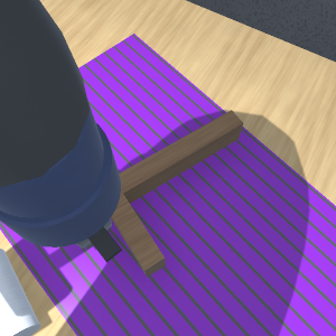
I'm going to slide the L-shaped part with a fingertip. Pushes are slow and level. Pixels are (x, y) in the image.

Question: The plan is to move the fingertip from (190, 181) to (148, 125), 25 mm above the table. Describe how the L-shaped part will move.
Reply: It slides, and turns counterclockwise by about 25° (seen from above).
